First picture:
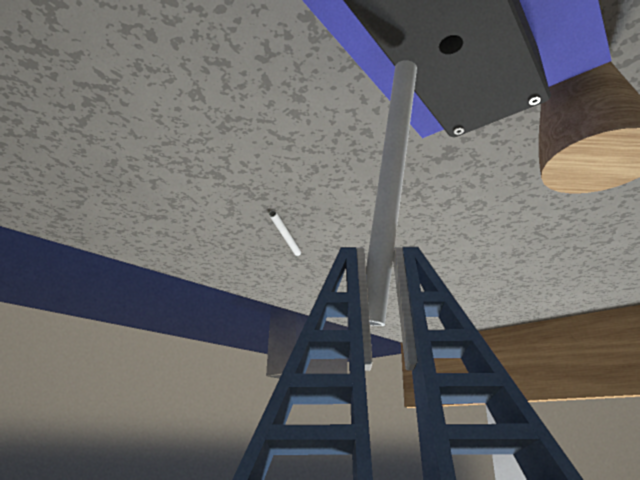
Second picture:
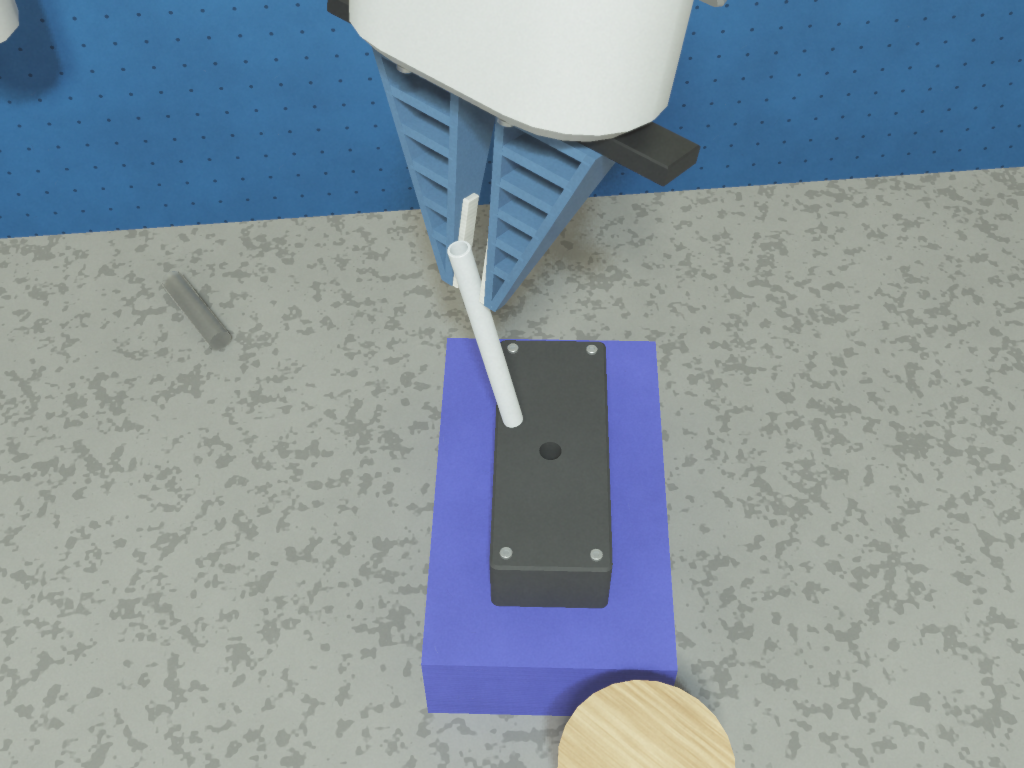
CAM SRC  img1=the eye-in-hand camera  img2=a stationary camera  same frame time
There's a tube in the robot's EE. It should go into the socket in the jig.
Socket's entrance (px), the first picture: [450, 44]
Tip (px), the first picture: [405, 68]
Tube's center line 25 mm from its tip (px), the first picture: [397, 132]
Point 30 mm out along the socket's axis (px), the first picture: [461, 114]
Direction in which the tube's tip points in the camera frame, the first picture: [0.17, -0.93, 0.32]
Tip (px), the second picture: [513, 419]
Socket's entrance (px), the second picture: [550, 450]
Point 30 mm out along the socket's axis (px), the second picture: [552, 398]
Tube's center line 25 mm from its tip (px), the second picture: [499, 375]
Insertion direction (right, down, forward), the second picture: [0.01, 0.63, 0.78]
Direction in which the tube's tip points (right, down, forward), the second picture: [0.19, 0.62, 0.76]
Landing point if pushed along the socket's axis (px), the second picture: [513, 433]
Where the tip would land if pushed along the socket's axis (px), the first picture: [404, 50]
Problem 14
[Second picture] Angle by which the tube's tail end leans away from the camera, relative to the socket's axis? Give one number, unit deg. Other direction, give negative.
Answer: 0
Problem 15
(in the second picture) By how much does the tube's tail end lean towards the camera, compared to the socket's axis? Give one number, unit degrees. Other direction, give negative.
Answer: 0
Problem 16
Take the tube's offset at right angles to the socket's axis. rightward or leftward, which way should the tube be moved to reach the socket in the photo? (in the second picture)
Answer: rightward
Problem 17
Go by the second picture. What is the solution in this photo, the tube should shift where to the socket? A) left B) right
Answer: B
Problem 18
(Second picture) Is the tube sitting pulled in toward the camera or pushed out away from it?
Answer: Pushed out away from the camera, 7.5 mm.
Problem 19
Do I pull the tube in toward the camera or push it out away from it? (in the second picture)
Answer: Pull it in toward the camera, 7.5 mm.
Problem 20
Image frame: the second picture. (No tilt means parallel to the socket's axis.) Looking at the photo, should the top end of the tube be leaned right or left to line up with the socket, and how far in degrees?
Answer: Right, 11°
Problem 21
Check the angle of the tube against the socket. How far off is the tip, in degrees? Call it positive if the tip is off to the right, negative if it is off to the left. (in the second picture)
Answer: +11°
